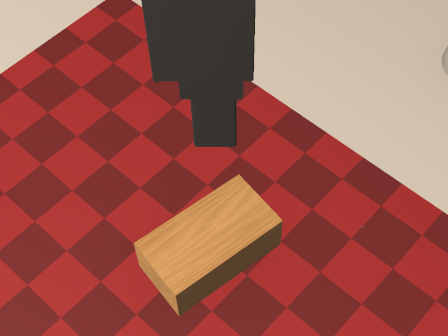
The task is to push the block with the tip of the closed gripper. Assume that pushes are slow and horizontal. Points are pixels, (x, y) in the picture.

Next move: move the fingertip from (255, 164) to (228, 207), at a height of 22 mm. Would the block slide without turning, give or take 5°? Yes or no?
Yes
